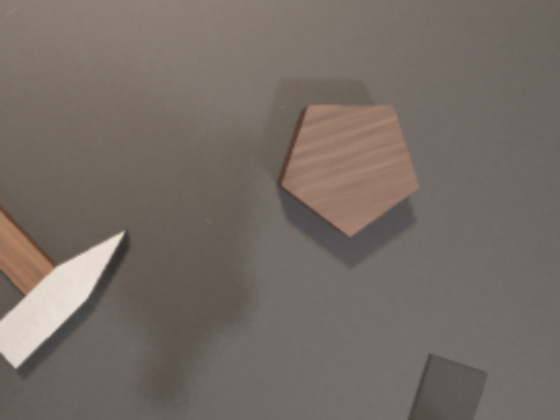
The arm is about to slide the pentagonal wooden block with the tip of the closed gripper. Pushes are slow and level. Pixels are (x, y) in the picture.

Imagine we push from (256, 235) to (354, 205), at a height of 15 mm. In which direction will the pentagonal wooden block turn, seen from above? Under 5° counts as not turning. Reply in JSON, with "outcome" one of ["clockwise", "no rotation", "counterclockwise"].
{"outcome": "counterclockwise"}
